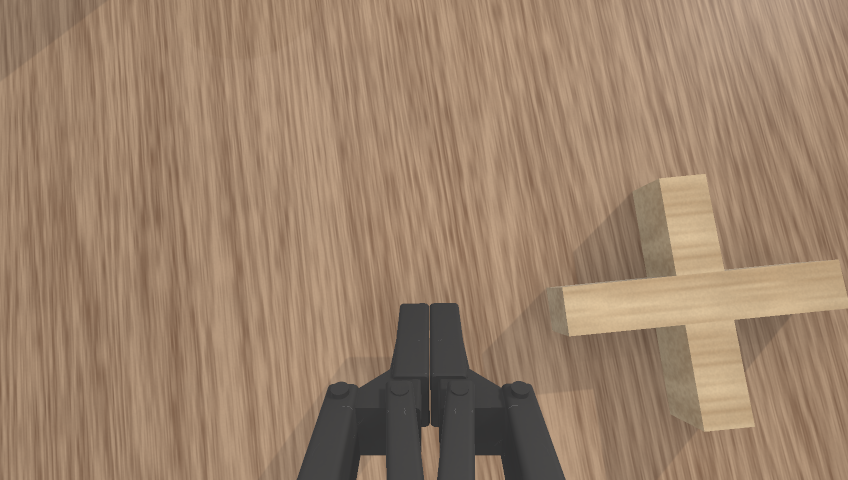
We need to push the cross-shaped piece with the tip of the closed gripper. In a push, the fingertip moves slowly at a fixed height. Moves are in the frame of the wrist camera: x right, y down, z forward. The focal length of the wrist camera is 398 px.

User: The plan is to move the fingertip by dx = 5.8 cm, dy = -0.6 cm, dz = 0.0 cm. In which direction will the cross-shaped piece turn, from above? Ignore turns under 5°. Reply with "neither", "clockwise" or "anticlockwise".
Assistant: neither

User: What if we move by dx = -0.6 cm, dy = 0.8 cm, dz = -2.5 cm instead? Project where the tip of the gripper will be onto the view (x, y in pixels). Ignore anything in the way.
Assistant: (409, 369)

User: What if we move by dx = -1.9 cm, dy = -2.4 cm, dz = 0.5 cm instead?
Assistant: (377, 257)

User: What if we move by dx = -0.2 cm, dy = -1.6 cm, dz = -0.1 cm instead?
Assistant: (423, 280)
